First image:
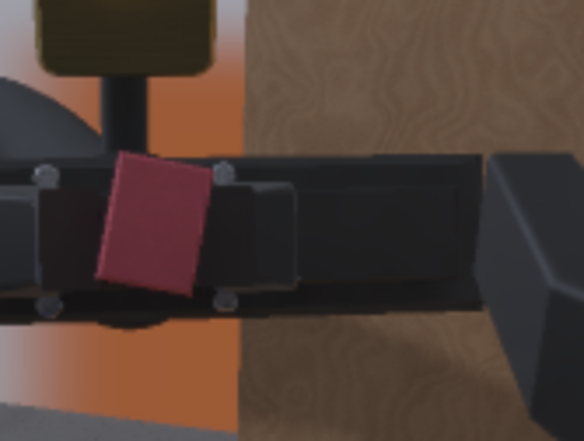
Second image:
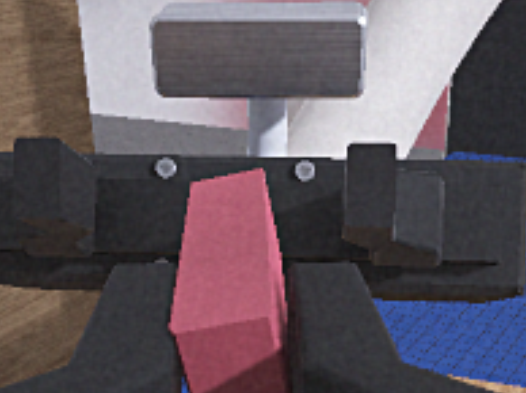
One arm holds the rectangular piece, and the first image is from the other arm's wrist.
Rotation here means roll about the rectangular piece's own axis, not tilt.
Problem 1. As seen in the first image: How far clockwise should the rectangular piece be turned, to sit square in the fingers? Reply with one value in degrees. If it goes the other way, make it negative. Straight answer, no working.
-12
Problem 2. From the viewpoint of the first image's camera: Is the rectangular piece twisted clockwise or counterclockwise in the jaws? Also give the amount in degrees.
12° clockwise
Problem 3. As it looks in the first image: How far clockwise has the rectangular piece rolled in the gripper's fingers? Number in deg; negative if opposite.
12
